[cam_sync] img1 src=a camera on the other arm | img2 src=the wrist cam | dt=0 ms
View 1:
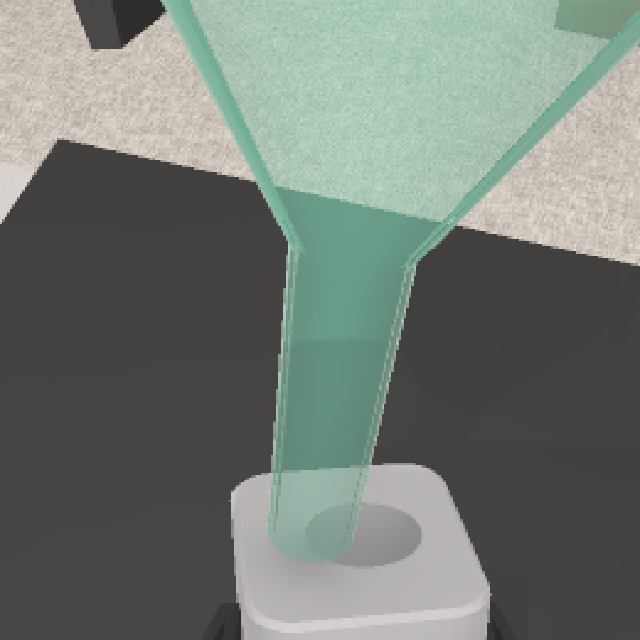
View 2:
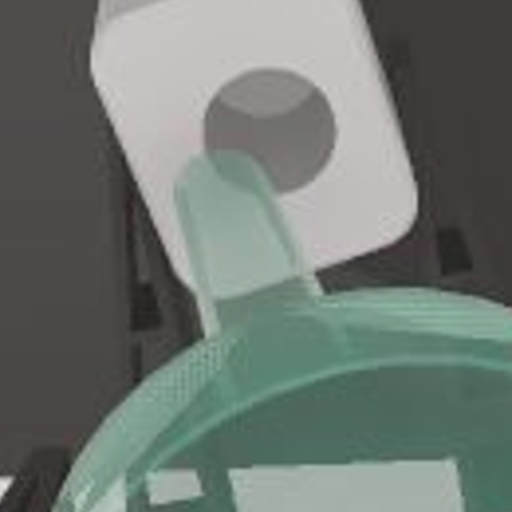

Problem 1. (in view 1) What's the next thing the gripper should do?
Swing the grasped object's tail end 8 degrees left and 6 degrees farther from the camera, pivoting on its tip. Move the grasped object 7 mm right and 5 mm farther from the camera. Then push it straight in.
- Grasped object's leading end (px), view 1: (310, 533)
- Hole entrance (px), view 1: (363, 533)
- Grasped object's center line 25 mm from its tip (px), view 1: (335, 364)
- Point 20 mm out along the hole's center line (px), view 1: (365, 397)
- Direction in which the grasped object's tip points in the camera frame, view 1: [-0.14, 0.74, 0.66]
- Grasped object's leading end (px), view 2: (220, 192)
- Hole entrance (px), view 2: (269, 132)
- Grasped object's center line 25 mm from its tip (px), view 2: (258, 297)
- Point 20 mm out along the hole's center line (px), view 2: (274, 198)
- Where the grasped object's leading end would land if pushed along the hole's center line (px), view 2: (220, 182)
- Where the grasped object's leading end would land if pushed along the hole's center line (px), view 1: (310, 554)
